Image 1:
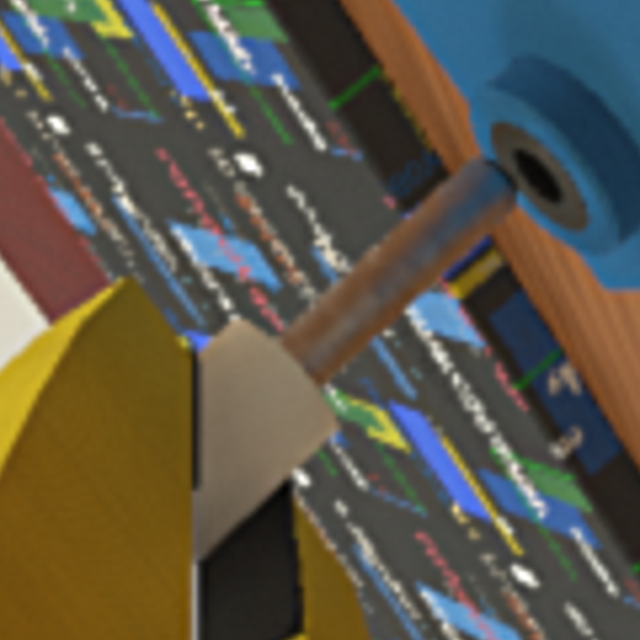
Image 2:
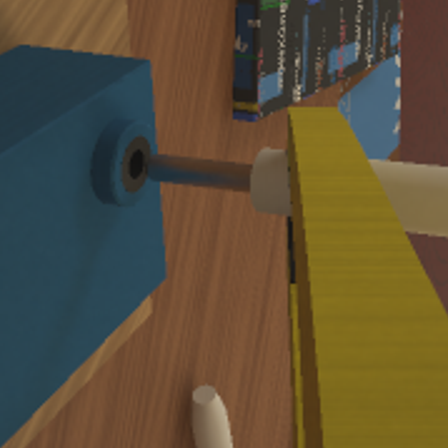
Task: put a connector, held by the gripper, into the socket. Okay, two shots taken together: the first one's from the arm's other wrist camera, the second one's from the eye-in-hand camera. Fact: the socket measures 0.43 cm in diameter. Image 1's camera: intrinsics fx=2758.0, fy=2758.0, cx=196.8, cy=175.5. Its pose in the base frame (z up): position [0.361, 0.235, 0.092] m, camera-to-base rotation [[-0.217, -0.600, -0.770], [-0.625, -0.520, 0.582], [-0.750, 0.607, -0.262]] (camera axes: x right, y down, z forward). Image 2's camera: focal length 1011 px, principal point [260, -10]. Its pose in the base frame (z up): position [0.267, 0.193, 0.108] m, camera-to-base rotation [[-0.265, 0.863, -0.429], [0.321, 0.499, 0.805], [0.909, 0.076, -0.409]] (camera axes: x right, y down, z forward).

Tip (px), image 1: [500, 176]
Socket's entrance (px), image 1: [539, 176]
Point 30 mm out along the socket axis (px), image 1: [156, 500]
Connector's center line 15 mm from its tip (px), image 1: [321, 341]
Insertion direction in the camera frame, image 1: [0.75, -0.61, 0.26]
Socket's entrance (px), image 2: [136, 164]
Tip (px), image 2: [150, 166]
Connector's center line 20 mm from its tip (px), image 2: [276, 181]
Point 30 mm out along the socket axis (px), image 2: [331, 197]
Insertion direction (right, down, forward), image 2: [-0.91, -0.08, 0.41]
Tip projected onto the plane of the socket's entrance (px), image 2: [143, 165]
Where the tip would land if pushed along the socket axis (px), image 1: [515, 164]
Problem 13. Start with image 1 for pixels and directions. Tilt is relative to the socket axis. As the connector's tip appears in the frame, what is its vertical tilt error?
Tip tilted up
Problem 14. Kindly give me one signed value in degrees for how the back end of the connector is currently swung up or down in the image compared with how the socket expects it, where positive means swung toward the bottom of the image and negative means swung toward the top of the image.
+3°
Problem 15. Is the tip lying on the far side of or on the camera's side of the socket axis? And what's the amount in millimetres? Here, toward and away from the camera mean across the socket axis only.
1.7 mm to the far side
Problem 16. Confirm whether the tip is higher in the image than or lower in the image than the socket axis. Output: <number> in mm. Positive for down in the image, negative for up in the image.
-1.5
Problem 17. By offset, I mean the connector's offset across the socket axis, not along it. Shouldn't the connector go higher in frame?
No
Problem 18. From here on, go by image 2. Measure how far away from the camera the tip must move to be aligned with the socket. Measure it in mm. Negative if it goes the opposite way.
-2.2
